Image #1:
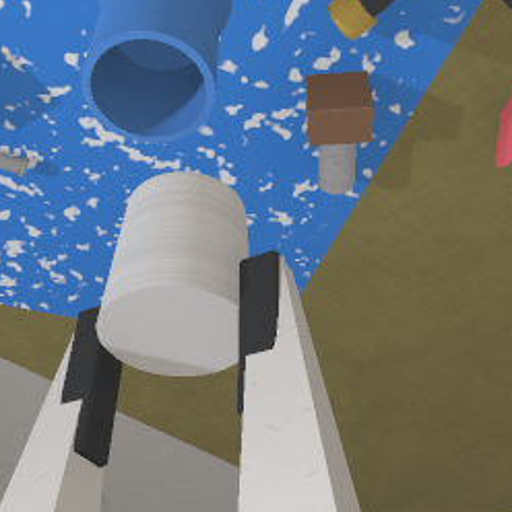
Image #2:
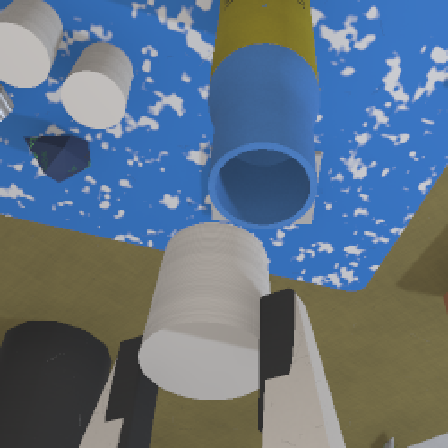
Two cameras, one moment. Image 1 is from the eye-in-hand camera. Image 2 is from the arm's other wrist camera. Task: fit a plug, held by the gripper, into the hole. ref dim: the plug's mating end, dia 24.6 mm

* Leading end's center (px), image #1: (186, 216)
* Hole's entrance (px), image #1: (148, 91)
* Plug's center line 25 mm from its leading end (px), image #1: (177, 321)
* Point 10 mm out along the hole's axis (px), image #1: (143, 119)
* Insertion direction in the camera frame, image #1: [0.02, -0.74, 0.67]
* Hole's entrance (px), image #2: (262, 189)
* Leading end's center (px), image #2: (216, 260)
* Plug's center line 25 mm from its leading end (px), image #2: (208, 352)
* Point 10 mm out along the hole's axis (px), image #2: (262, 213)
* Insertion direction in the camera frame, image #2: [0.02, -0.74, 0.67]
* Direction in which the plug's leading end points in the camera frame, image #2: [0.02, -0.74, 0.67]
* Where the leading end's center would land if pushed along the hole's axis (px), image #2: (223, 171)
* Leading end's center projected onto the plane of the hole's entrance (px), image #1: (196, 113)
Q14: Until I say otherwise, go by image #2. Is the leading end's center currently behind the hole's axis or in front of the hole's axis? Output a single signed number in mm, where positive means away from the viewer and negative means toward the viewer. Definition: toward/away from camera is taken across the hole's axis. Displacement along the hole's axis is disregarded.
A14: -5.2
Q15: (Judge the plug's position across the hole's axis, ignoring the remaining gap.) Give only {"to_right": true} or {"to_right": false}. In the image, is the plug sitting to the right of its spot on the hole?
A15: {"to_right": false}
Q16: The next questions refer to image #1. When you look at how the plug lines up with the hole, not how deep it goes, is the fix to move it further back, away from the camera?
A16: No
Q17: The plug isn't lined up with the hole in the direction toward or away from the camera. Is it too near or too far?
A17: Too far
